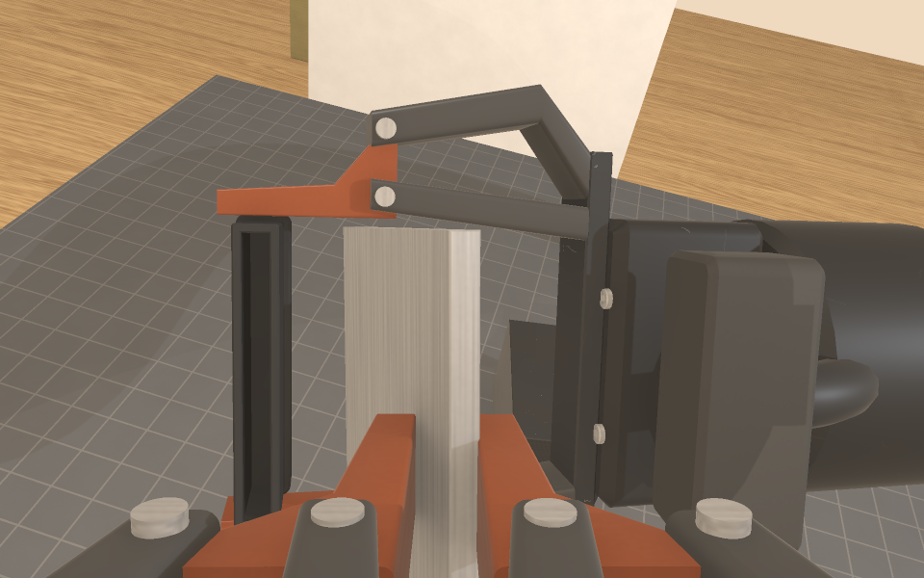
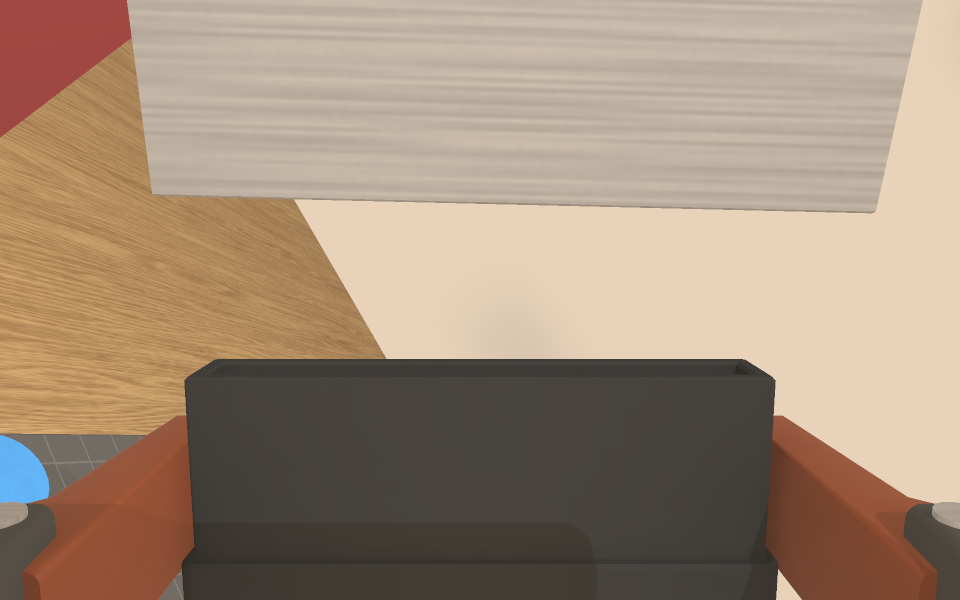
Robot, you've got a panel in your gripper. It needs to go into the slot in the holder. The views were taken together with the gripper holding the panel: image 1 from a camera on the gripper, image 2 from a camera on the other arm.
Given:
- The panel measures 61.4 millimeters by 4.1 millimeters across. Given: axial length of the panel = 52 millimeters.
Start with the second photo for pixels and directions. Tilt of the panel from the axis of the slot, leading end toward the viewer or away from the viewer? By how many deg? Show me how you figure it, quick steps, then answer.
If it were straight, the panel would be seen about 89° from end-on
It's seen about 78° from end-on
Its back end leans 89 - 78 = 11° toward the viewer, so its leading end points away from the viewer
So: away, 11 deg

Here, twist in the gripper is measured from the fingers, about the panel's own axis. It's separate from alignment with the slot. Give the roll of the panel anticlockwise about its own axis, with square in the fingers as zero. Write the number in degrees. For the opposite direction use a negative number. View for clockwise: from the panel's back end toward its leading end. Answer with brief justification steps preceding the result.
Across its leading end, its midline runs from (162, 191) to (863, 208)
Square in the fingers, that would run from (163, 190) to (864, 209)
So it's rolled about 1° anticlockwise
So: 1

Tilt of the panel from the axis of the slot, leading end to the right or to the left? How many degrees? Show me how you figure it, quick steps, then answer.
Leading end at (517, 200)
10 mm back along its center line: (522, 80)
If it were straight, that would be at (517, 81)
The difference has a component of 3.9 px to the right
At about 11.9 px/mm, that's 3.9 / 11.9 = 0.3 mm
Its back end leans asin(0.3 / 10) = 2° that way, so its leading end points to the left
So: left, 2 deg

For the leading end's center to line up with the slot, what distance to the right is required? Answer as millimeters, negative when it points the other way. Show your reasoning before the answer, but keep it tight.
Leading end at (517, 200), slot at (480, 367)
Gap along the axis ≈ 20.0 mm
Pushed straight in, it lands at (515, 420)
Its miss has a component of 34.9 px to the right
Scale that way ≈ 9.49 px/mm
Offset = 34.9 / 9.49 = 3.7 mm
So: -3.7

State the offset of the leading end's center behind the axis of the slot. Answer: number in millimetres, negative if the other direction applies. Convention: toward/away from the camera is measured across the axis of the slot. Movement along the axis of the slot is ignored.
-20.0

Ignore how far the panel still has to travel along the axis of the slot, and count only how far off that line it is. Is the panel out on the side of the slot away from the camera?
No

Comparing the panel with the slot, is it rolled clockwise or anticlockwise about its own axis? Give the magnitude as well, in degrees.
anticlockwise, 1 deg
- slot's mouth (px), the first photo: (255, 380)
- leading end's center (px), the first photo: (355, 387)
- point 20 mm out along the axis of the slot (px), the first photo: (246, 407)
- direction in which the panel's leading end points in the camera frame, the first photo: [-0.40, -0.09, 0.91]
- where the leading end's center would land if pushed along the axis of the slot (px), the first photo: (351, 364)

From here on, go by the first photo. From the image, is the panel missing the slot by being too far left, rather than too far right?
No

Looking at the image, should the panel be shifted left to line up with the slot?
Yes

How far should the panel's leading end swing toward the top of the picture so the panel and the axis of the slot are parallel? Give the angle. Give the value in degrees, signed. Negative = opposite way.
1
